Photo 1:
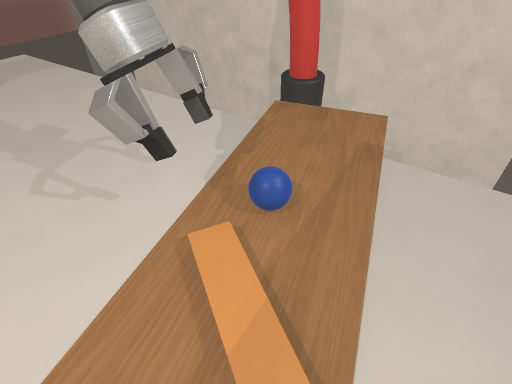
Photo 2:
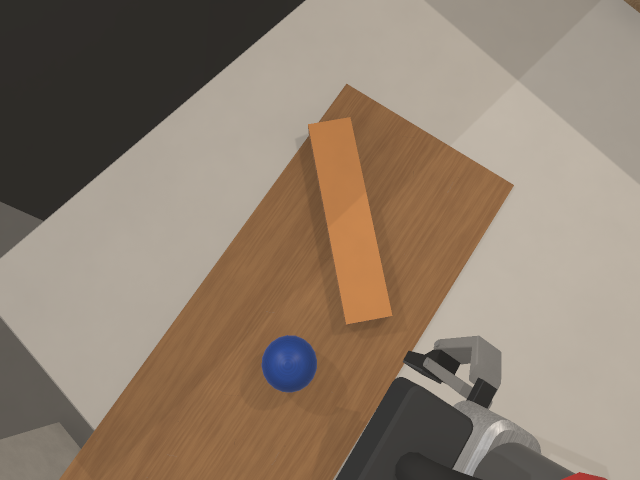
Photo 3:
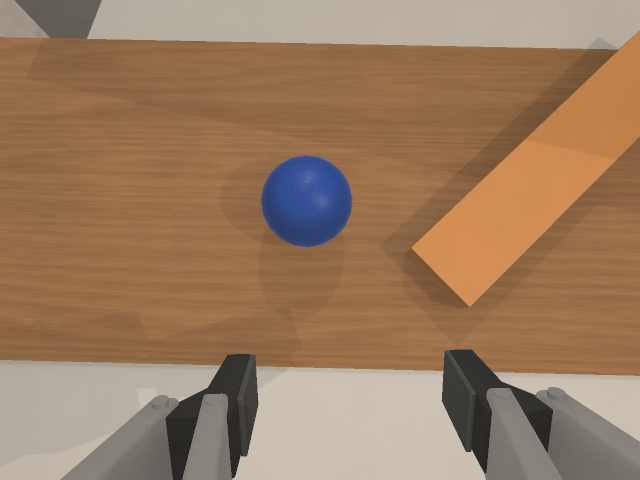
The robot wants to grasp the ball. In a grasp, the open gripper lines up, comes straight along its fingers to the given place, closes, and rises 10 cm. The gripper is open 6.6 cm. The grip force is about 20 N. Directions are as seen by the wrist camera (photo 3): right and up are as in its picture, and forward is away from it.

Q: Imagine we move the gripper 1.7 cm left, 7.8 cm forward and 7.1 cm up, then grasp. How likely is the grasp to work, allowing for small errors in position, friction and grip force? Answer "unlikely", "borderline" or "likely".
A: likely

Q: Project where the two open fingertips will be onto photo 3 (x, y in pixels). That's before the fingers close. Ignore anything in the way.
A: (246, 200) and (368, 198)

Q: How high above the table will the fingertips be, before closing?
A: 2.1 cm

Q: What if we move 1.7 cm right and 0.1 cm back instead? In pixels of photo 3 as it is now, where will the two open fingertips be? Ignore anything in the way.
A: (303, 380) and (490, 377)

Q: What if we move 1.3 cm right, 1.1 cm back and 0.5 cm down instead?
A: (291, 407) and (492, 402)

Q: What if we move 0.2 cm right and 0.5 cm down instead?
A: (263, 392) and (449, 389)

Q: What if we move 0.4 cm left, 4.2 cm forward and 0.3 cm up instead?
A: (262, 341) and (407, 338)

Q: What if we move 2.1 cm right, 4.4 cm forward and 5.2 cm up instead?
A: (318, 234) and (461, 231)

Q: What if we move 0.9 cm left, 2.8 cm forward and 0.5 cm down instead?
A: (245, 368) and (401, 365)

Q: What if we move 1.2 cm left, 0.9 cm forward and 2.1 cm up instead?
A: (229, 315) and (404, 311)
